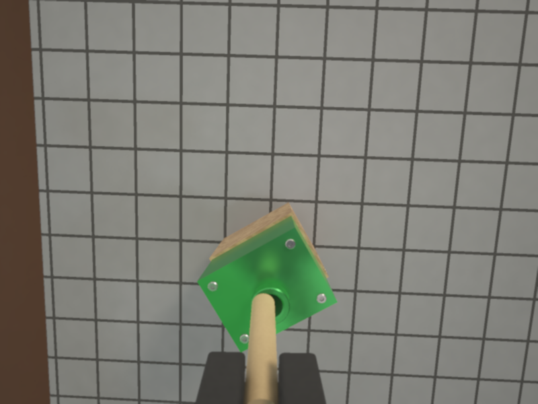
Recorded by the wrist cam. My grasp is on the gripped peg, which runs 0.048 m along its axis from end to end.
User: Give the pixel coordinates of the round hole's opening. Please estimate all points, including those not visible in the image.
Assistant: (270, 306)
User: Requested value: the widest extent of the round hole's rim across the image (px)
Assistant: 25 px
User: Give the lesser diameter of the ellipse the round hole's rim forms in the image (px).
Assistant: 24 px
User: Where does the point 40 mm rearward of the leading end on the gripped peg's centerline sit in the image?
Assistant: (261, 385)
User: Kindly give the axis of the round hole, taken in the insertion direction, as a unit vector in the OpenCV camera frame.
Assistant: [0.02, -0.12, 0.99]
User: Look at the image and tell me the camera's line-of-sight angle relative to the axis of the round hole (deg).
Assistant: 26.4°
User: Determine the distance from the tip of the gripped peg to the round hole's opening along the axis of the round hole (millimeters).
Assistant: 8.1 mm
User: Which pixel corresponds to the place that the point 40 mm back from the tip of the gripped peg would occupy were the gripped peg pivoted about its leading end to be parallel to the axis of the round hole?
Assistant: (257, 371)
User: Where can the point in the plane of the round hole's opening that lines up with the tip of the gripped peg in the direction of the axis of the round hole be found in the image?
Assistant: (264, 295)
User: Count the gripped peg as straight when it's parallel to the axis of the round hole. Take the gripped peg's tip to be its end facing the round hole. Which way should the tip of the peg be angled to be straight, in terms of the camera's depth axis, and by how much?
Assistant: Away from the camera, 6.4°
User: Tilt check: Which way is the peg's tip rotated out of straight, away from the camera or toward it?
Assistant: The tip is rotated 6.4° toward the camera.
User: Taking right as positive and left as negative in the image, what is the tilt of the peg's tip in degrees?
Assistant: -2.1°
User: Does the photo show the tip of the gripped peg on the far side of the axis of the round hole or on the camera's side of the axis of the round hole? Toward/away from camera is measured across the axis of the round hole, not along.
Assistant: Camera's side
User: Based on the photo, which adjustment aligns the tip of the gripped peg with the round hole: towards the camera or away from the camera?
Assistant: Away
